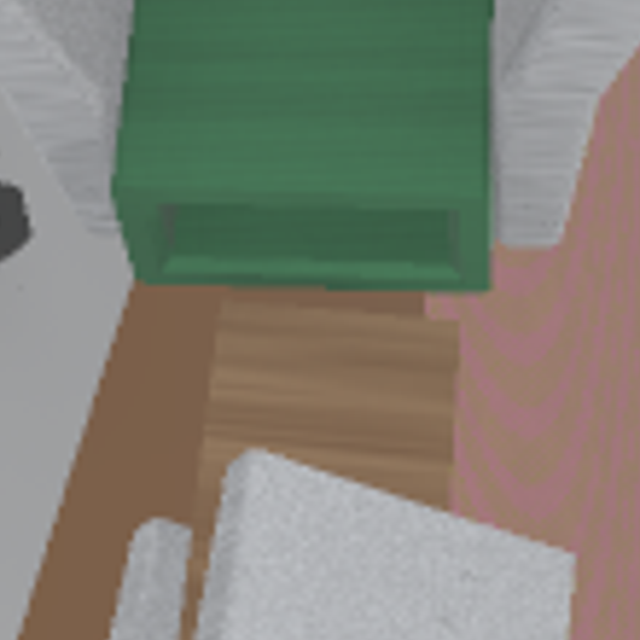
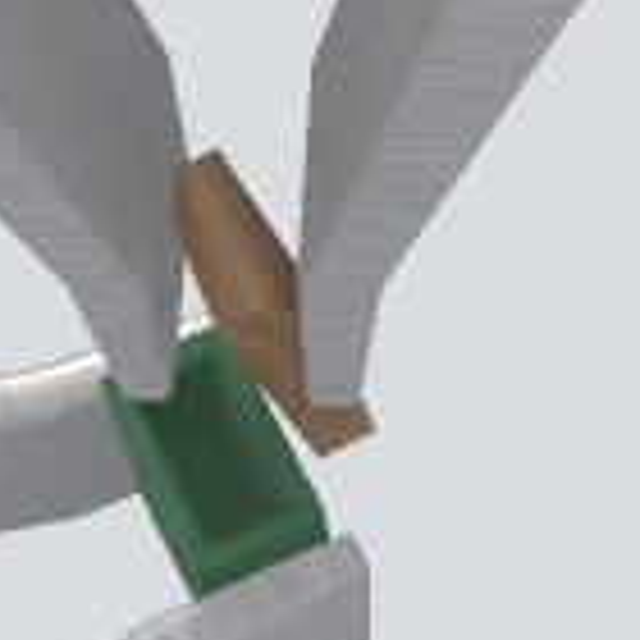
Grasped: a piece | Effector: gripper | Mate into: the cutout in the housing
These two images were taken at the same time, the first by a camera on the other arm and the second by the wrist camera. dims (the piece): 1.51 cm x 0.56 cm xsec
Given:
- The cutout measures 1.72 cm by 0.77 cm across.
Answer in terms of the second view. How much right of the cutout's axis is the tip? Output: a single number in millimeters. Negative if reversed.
+11

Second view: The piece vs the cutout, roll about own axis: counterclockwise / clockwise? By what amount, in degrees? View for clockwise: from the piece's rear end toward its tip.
clockwise, 5 degrees

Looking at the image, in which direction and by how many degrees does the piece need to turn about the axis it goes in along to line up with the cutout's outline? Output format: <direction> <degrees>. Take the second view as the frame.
counterclockwise 5

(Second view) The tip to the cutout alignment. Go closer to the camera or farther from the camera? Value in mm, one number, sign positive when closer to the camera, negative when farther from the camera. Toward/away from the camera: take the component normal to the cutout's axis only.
+4
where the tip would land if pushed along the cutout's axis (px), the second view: (319, 380)
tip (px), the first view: (339, 338)
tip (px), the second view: (318, 374)
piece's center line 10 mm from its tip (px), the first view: (327, 466)

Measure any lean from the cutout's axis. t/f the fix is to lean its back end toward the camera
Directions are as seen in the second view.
false

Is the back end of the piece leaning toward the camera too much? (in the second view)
Yes
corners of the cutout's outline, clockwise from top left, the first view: (155, 208), (446, 216), (450, 275), (170, 266)
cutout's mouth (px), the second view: (209, 445)
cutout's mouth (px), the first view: (304, 242)
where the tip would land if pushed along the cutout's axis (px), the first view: (340, 324)
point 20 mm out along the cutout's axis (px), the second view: (177, 328)

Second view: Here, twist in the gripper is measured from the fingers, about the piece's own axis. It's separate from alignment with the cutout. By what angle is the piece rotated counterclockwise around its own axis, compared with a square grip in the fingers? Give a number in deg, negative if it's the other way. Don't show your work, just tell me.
+24
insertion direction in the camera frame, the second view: [0.03, 0.48, 0.88]
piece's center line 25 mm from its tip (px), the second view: (227, 251)
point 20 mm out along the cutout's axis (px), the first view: (281, 556)

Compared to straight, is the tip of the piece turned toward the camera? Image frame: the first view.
No

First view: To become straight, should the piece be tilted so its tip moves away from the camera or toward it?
It should be tilted so its tip moves toward the camera.
